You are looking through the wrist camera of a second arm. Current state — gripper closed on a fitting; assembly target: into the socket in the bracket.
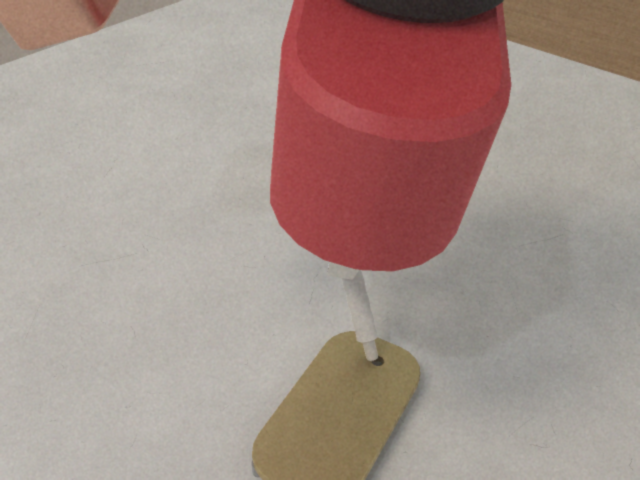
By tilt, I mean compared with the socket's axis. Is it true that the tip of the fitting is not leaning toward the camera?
No
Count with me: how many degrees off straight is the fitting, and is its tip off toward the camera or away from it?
25.7 degrees, toward the camera.
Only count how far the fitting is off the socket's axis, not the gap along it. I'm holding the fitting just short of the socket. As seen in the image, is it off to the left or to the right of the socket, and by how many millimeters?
To the left, 2 mm
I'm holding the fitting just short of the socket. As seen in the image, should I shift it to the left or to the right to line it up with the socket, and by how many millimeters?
To the right, 2 mm
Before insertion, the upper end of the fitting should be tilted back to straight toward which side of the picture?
Right
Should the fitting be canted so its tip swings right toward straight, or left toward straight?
Left
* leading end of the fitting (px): [372, 358]
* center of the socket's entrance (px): [377, 360]
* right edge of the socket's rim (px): [384, 361]
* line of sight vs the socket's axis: 40.6°
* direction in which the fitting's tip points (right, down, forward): [0.24, 0.95, 0.20]
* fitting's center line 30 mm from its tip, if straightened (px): [377, 307]
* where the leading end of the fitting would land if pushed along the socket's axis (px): [372, 360]
